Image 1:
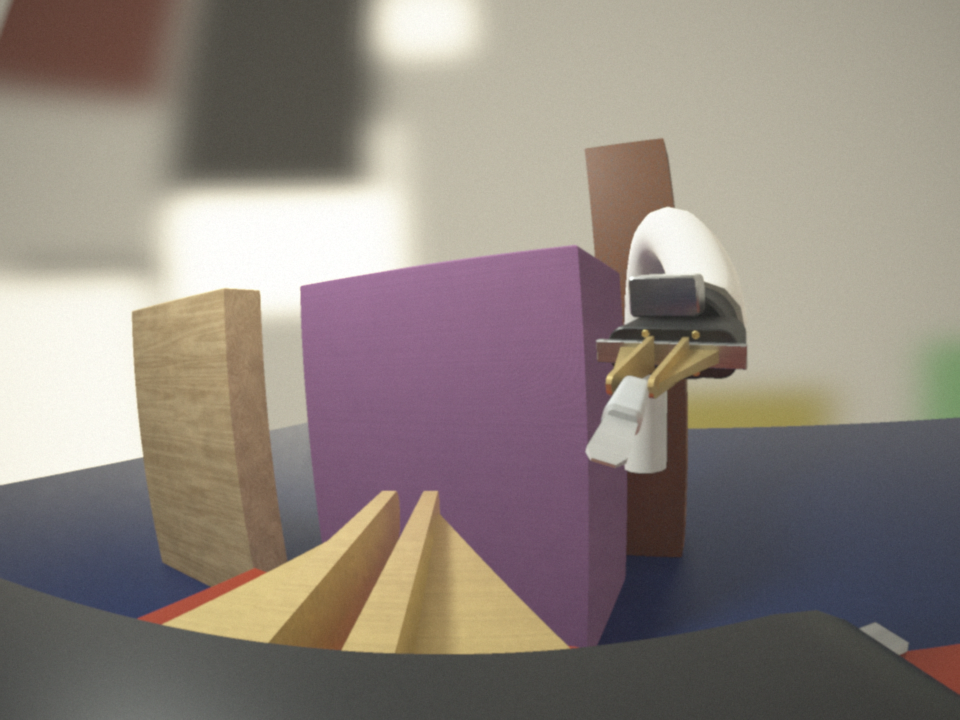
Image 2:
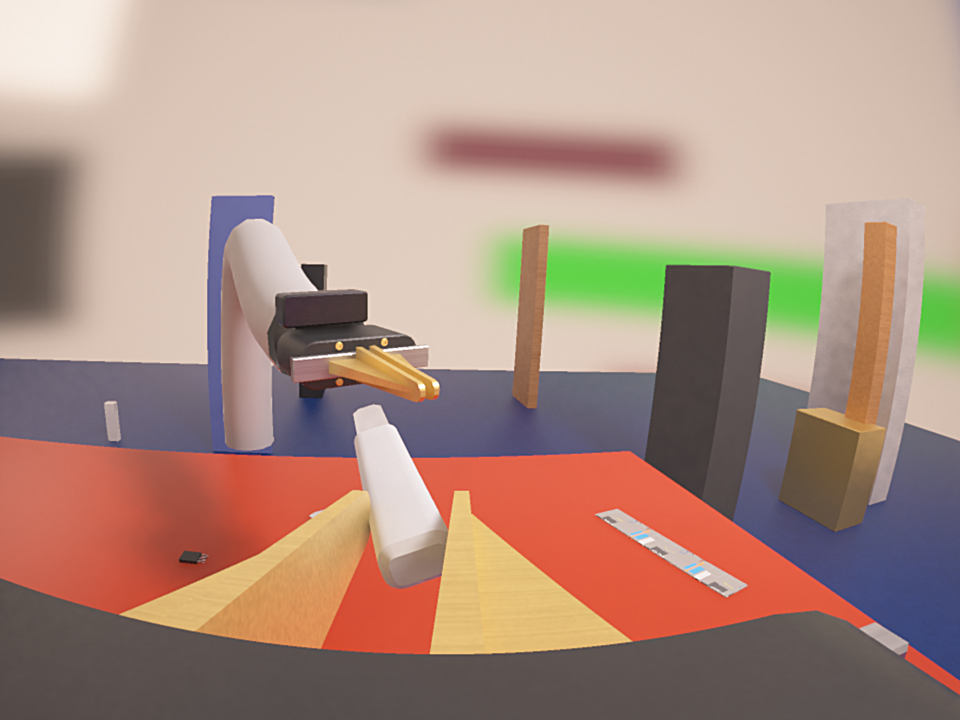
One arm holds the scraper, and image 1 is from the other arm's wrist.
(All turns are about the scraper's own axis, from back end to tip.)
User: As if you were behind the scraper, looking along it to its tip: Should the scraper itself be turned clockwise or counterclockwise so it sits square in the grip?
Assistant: Clockwise
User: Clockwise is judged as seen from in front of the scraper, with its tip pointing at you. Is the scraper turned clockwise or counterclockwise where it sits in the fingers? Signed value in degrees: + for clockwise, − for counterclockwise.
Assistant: 13.9
